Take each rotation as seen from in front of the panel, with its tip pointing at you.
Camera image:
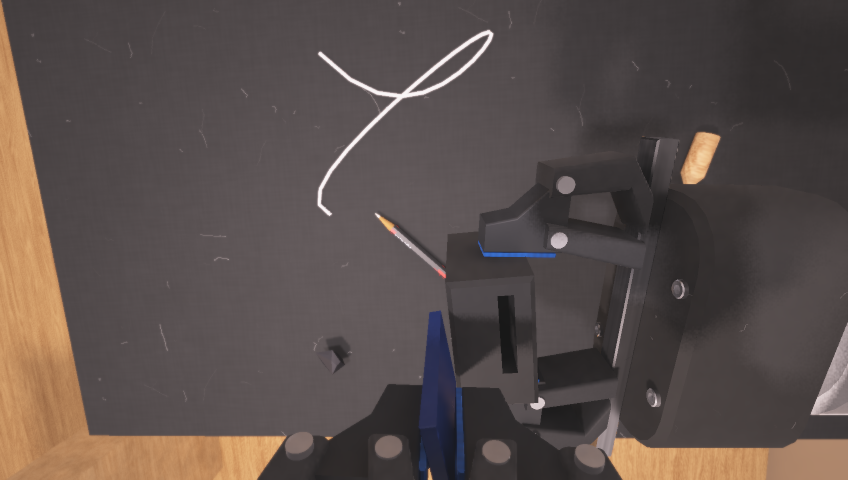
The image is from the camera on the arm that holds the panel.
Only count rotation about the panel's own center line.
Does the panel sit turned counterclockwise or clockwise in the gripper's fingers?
clockwise
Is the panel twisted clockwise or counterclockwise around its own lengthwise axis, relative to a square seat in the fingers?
clockwise
